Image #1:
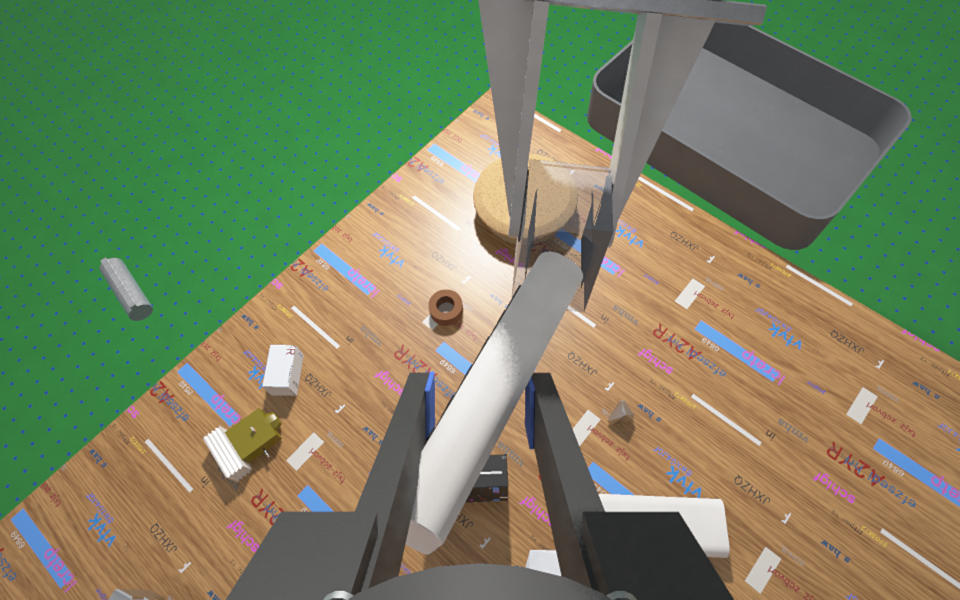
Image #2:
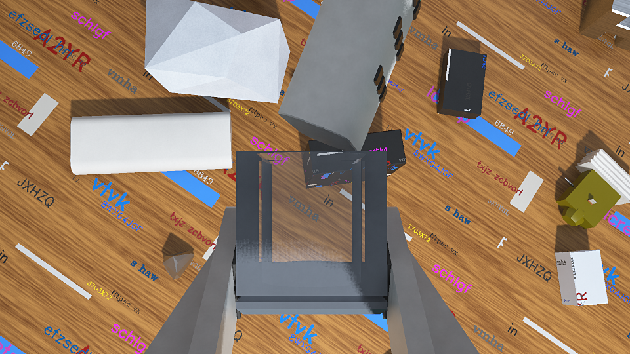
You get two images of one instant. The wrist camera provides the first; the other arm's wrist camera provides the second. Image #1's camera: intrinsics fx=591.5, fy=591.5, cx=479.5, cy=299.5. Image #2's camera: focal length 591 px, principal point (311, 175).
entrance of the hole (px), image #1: (557, 271)
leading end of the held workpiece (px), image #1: (549, 284)
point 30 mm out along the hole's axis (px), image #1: (555, 338)
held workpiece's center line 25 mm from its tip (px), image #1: (522, 333)
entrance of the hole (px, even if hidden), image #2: (311, 157)
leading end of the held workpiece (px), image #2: (321, 136)
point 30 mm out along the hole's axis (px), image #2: (311, 36)
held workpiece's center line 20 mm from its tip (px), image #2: (351, 62)
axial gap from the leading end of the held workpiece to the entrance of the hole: 5 mm
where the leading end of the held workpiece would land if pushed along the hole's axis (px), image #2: (321, 157)
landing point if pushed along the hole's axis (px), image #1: (550, 273)

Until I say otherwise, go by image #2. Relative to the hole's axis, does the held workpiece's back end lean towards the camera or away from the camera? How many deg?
0°

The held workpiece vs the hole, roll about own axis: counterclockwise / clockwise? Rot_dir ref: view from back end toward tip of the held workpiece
clockwise

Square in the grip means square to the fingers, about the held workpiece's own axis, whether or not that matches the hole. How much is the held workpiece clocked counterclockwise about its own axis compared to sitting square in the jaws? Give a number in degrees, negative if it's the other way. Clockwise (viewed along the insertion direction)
-14

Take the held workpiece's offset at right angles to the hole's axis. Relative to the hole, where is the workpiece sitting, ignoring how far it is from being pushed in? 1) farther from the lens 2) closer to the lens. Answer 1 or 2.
1

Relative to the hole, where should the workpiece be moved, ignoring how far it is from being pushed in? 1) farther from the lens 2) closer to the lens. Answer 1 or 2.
2

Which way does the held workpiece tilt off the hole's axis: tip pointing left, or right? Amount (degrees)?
22° left

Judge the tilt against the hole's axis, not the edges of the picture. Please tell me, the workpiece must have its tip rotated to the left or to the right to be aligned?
To the right.

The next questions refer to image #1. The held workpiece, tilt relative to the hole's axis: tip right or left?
right

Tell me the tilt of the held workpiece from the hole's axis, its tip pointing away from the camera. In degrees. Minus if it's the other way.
3

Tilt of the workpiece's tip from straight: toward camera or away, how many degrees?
Away, 3°

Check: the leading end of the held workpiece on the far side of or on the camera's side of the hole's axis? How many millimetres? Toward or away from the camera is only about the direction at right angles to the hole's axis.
1 mm to the far side

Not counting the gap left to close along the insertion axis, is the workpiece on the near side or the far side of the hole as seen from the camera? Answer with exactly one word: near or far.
far
